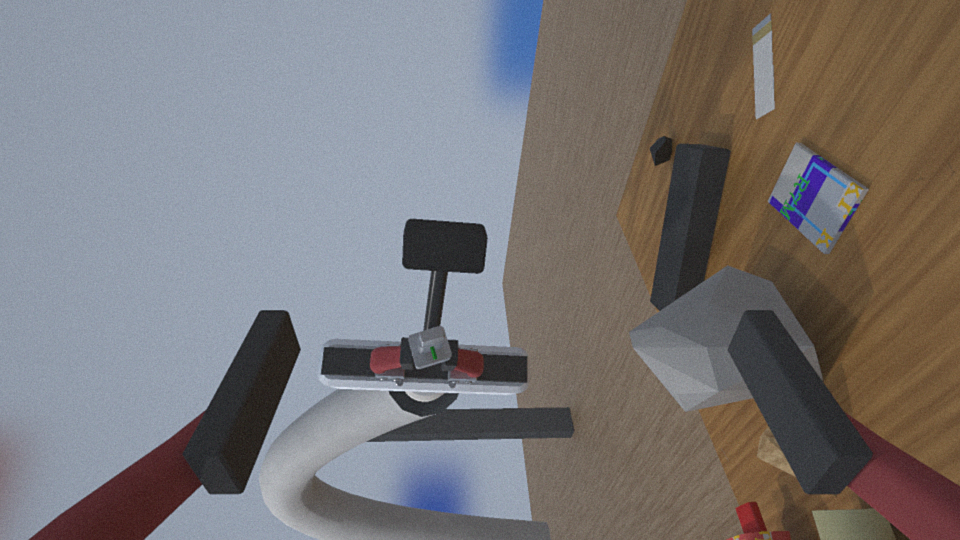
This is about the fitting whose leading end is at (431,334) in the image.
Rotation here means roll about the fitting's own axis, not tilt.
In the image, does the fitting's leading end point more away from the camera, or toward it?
Toward

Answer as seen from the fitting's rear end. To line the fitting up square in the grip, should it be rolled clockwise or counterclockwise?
Counterclockwise

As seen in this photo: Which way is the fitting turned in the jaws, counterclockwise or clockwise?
Counterclockwise

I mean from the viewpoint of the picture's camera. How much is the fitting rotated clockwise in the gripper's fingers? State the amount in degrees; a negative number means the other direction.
-19

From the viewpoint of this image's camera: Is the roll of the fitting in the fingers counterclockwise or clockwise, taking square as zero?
Counterclockwise
